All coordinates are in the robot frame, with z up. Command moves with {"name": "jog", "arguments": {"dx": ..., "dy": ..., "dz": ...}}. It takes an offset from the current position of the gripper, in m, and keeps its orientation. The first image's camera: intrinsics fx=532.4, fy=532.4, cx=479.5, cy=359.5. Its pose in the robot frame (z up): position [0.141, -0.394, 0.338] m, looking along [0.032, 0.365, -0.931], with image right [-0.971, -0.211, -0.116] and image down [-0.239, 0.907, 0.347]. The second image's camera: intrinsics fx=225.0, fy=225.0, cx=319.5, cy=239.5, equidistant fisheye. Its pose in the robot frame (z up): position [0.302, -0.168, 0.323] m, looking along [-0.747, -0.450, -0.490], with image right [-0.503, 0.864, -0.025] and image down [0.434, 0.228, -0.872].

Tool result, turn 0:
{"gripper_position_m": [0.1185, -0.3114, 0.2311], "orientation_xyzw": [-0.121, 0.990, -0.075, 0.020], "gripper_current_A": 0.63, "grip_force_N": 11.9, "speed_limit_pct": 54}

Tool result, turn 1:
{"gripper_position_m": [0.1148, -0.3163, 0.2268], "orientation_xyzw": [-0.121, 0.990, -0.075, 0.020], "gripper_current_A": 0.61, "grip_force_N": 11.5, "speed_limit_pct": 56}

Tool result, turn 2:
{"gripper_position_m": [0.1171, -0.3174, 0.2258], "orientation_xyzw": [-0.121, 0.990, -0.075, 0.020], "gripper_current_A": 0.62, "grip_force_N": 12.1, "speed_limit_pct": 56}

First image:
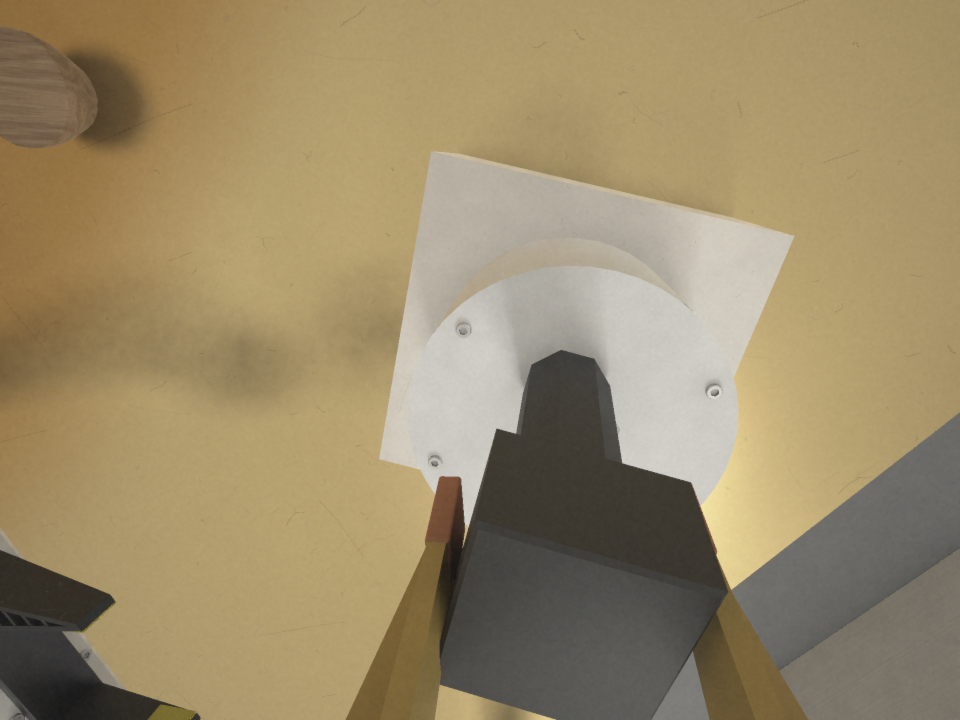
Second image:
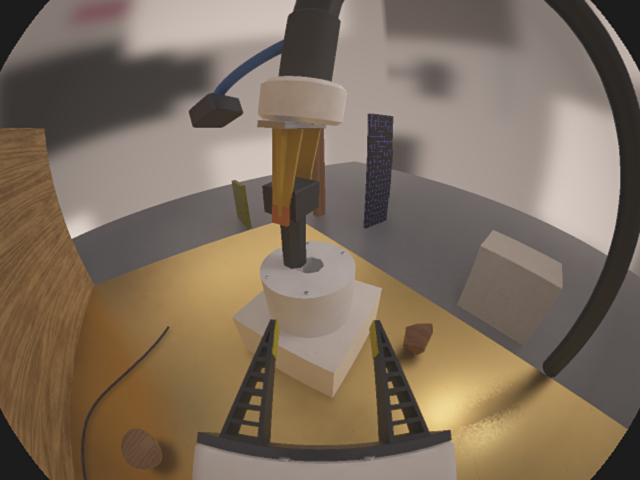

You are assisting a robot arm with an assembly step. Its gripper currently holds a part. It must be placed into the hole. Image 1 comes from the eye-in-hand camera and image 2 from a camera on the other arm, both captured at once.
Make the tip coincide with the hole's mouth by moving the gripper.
{"name": "jog", "arguments": {"dx": -0.0065, "dy": 0.0188, "dz": -0.0028}}

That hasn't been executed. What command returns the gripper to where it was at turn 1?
{"name": "jog", "arguments": {"dx": -0.0023, "dy": 0.0011, "dz": 0.0010}}

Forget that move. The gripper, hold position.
{"name": "jog", "arguments": {"dx": 0.0000, "dy": 0.0000, "dz": 0.0000}}
